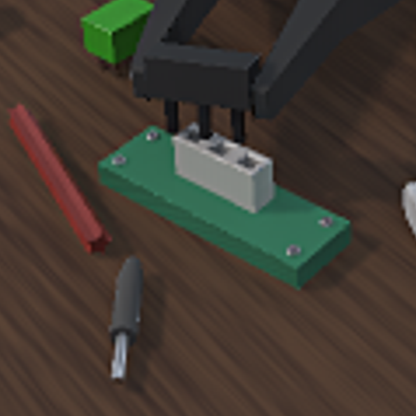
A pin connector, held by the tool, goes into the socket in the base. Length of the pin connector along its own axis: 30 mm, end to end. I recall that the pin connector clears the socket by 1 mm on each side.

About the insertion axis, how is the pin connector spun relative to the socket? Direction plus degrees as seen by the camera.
CCW 20.5°
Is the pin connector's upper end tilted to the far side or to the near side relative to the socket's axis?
far side
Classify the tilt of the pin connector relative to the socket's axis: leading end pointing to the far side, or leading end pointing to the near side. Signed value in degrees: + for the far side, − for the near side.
-10.6
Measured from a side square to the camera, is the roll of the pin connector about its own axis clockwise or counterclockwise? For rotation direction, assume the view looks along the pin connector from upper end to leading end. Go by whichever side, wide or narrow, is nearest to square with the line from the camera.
clockwise
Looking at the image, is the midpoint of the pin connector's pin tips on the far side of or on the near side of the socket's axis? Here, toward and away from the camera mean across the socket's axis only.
far side
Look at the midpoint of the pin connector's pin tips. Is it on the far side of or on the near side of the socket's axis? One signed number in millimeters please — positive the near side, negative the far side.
-5
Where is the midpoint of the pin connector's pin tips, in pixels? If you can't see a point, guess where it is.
(205, 137)
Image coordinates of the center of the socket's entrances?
(221, 147)
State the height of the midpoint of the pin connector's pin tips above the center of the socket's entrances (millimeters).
1 mm
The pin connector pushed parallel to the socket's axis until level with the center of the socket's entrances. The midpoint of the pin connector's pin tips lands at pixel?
(205, 139)
